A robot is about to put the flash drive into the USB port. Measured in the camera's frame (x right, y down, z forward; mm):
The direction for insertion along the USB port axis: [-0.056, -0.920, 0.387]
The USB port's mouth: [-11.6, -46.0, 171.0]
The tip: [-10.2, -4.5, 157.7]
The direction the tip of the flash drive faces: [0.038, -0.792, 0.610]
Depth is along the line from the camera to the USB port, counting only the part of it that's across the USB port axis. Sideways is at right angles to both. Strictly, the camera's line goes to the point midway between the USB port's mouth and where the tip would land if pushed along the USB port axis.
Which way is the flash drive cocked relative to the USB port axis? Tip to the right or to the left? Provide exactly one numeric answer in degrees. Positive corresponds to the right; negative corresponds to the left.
+6
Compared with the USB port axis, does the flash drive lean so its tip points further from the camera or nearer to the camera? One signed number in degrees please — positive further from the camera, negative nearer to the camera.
+15
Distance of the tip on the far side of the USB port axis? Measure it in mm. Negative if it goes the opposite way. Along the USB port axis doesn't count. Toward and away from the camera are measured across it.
+3.9
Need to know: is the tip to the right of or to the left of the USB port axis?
Left
